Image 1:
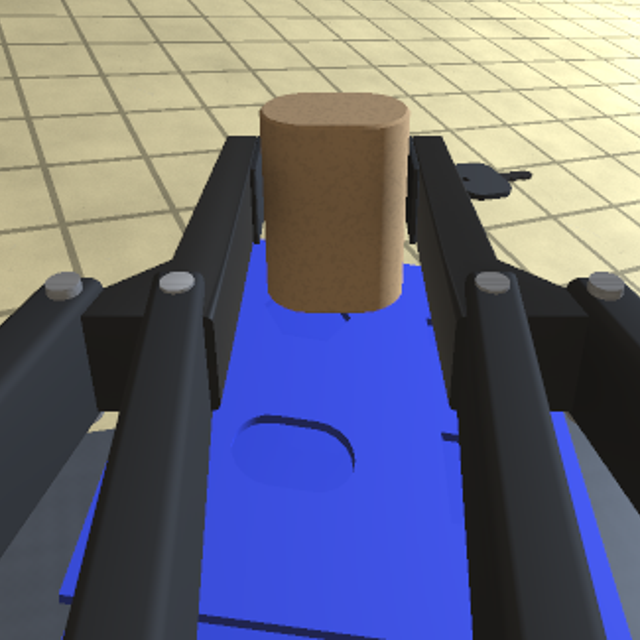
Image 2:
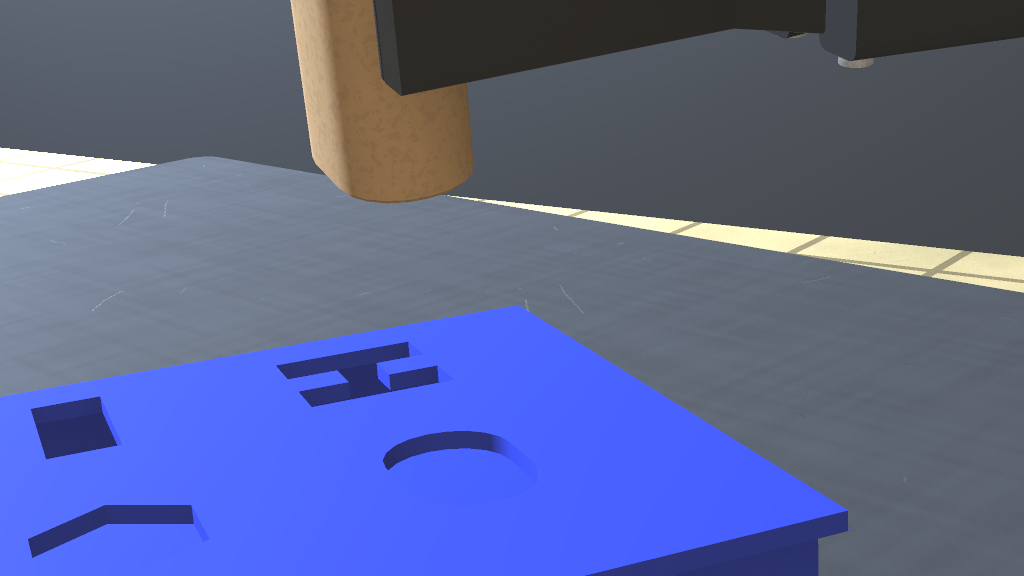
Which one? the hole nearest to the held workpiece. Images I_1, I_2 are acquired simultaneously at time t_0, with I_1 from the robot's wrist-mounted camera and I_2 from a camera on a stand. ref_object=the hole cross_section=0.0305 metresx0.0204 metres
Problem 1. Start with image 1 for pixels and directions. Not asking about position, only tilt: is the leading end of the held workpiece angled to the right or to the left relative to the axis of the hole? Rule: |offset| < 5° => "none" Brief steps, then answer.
Leading end at x=334, y=287
30 mm back along its center line: x=334, y=164
If it were straight, that would be at x=362, y=172
The difference has a component of 28.7 px to the left
At about 4.98 px/mm, that's 28.7 / 4.98 = 5.8 mm
Its rear end leans asin(5.8 / 30) = 11° that way, so its leading end points to the right
Final answer: Right

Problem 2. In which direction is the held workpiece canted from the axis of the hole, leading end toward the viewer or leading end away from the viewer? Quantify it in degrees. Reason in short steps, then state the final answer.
If it were straight, the held workpiece would be seen about 51° from end-on
It's seen about 55° from end-on
Its rear end leans 55 - 51 = 4° away from the viewer, so its leading end points toward the viewer
Final answer: Toward, 4°

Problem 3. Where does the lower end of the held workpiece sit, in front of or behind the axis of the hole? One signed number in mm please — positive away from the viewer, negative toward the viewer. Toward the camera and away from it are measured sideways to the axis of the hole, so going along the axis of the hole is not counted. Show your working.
Image 1: leading end at x=334, y=287, hole at x=293, y=451
Image 2: leading end at x=392, y=164, hole at x=460, y=465
Let g be the gap along the axis, d the offset away from image 1's camera, and s the offset to the right in image 1
s ≈ 0.5 mm
In image 1 it looks 34.5 mm out along the axis: 0.63 g + 0.78 d = 34.5
In image 2 it looks 43.4 mm out along the axis: 0.93 g - 0.08 d + 0.37 s = 43.4
Solving: g = 47.0 mm, d = 6.3 mm
Final answer: 6.3
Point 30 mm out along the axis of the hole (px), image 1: x=314, y=363
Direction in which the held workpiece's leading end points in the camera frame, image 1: [0.00, 0.91, 0.43]
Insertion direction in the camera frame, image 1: [-0.18, 0.85, 0.49]
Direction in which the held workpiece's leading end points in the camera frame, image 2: [0.07, 0.89, 0.46]
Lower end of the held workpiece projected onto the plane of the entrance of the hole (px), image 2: x=418, y=471
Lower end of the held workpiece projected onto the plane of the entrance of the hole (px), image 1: x=300, y=431

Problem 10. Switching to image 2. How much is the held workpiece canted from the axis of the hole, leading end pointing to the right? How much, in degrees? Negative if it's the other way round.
1
